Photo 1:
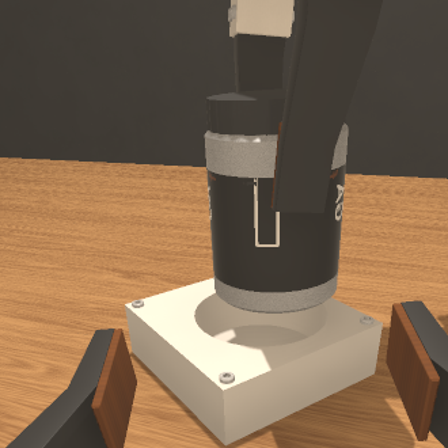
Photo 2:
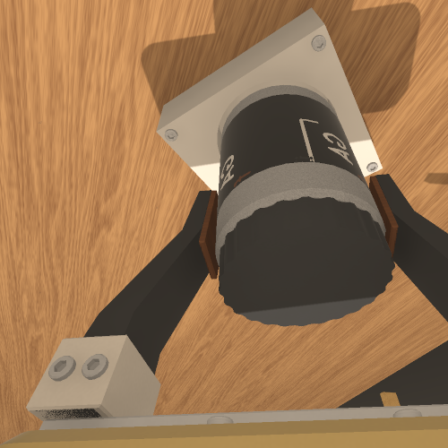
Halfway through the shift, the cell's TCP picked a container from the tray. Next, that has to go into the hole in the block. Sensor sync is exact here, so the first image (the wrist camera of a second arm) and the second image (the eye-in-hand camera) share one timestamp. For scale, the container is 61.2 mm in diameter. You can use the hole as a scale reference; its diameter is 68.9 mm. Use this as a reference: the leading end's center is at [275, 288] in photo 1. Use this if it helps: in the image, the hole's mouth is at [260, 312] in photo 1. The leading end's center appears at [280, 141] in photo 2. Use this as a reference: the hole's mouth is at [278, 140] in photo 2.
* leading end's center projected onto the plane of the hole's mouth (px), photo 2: [278, 128]
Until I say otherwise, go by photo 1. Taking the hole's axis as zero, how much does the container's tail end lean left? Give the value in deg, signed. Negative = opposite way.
1.2
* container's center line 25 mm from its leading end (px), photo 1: [275, 240]
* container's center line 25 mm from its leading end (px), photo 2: [286, 170]
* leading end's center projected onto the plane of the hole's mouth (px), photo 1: [274, 310]
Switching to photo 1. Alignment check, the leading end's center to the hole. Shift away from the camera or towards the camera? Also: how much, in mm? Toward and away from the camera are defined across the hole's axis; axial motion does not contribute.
towards, 1.8 mm
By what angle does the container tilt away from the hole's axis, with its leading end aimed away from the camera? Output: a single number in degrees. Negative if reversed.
-1.5
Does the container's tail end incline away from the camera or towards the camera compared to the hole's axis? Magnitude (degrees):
away, 1.5 degrees
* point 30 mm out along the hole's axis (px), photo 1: [260, 257]
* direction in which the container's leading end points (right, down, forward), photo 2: [-0.07, -0.71, 0.70]
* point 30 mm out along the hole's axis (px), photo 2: [286, 173]
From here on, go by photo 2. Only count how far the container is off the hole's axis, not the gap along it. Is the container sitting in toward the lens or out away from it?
in
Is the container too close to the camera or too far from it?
Too close
